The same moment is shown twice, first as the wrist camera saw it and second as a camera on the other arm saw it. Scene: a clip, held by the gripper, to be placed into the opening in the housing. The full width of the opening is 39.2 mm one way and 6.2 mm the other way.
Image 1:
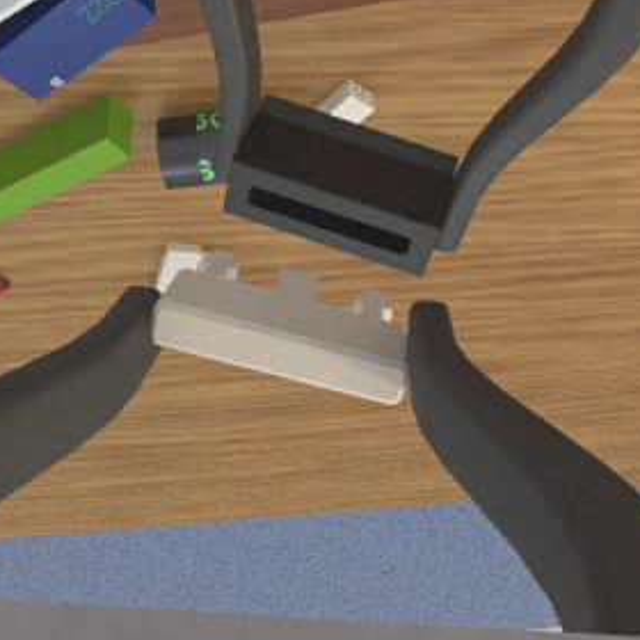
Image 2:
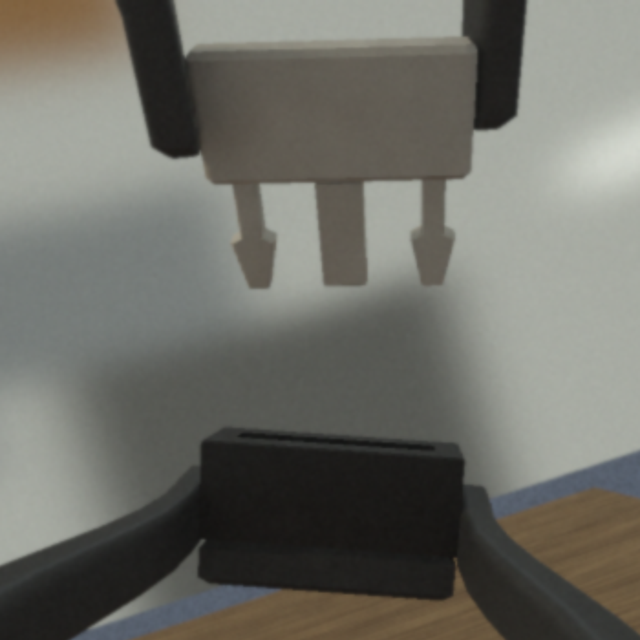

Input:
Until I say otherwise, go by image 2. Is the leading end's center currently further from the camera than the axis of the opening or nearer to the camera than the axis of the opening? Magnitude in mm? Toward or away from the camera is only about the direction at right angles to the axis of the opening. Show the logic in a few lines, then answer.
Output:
Image 2: leading end at (346, 281), opening at (336, 441)
Image 1: leading end at (297, 281), opening at (328, 221)
Let g be the gap along the axis, d the offset away from image 2's camera, and s the offset to the right in image 2
s ≈ 0.0 mm
In image 2 it looks 28.3 mm out along the axis: 0.98 g + 0.18 d = 28.3
In image 1 it looks 13.3 mm out along the axis: 0.7 g + 0.71 d + 0.1 s = 13.3
Solving: g = 31.1 mm, d = -11.9 mm
So: nearer, 11.9 mm

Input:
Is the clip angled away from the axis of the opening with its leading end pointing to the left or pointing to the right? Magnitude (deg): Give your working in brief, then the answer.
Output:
Leading end at (346, 281)
30 mm back along its center line: (333, 97)
If it were straight, that would be at (356, 99)
The difference has a component of 21.0 px to the left
At about 6.31 px/mm, that's 21.0 / 6.31 = 3.3 mm
Its tail end leans asin(3.3 / 30) = 6° that way, so its leading end points to the right
So: right, 6°

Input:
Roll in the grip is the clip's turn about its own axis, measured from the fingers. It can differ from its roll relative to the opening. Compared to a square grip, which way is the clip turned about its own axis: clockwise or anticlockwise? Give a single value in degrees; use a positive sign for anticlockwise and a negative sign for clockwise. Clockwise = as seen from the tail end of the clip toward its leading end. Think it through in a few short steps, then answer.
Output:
Across its leading end, its midline runs from (250, 282) to (442, 279)
Square in the fingers, that would run from (249, 292) to (439, 270)
So it's rolled about 12° clockwise
So: -12

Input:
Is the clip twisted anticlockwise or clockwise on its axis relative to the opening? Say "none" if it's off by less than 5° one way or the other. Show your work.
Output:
Across its leading end, its midline runs from (250, 282) to (442, 279)
Matched to the opening, that would run from (250, 281) to (442, 280)
So it's rolled about 2° anticlockwise
So: none

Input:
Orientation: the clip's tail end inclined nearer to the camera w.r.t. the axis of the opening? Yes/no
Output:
yes
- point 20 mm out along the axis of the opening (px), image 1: (305, 281)
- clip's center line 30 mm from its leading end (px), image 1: (283, 338)
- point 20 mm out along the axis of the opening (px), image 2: (342, 340)
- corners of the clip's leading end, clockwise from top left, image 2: (252, 276), (441, 273), (443, 285), (248, 289)
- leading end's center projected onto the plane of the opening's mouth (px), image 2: (336, 452)
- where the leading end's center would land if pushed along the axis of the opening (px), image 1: (334, 184)

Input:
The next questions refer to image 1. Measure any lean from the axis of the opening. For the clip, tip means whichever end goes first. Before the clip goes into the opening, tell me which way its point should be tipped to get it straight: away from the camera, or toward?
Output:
Toward

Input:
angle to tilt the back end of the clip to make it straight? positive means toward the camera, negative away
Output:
-30°
